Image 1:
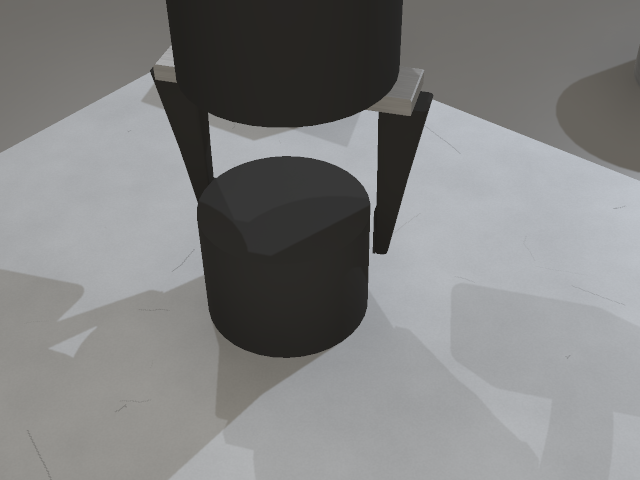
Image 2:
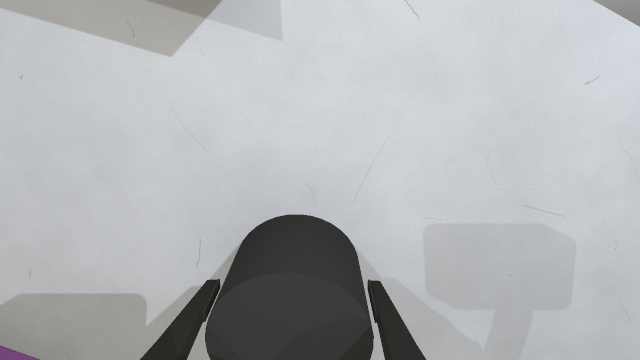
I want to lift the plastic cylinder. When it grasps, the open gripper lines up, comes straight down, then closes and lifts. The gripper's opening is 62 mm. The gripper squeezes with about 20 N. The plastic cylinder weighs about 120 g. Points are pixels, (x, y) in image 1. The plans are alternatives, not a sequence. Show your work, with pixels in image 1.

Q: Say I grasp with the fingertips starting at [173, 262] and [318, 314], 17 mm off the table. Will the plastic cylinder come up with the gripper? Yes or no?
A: Way in: a finger hits the plastic cylinder at [320, 250].
Answer: No

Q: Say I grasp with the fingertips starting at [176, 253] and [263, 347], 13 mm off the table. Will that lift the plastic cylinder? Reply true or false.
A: Way in: clear.
The fingers overlap it by 33 mm from their tips.
They meet a corner or a slope.
That's too steep for friction to hold.
Answer: false
